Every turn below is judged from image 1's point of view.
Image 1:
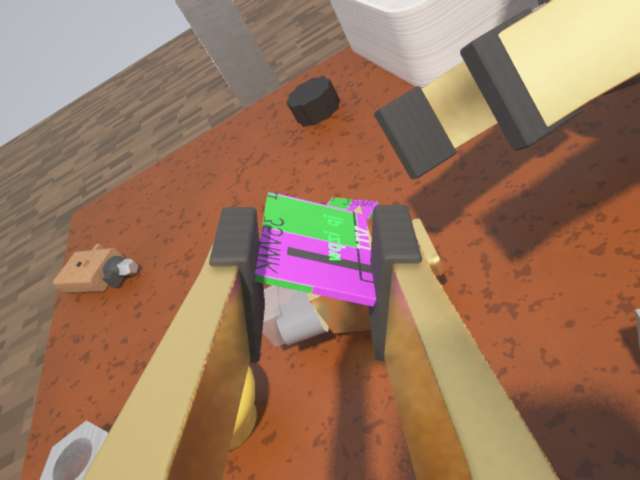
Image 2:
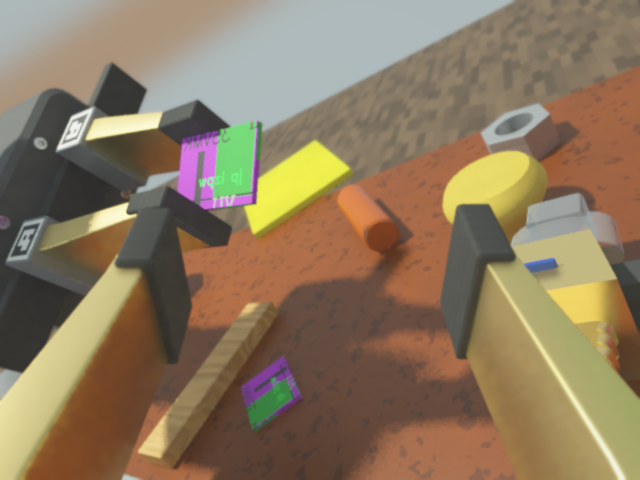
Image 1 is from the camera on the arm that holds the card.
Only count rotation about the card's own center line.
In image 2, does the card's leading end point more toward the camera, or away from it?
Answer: toward

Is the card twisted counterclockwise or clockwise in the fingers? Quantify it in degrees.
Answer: clockwise, 16°
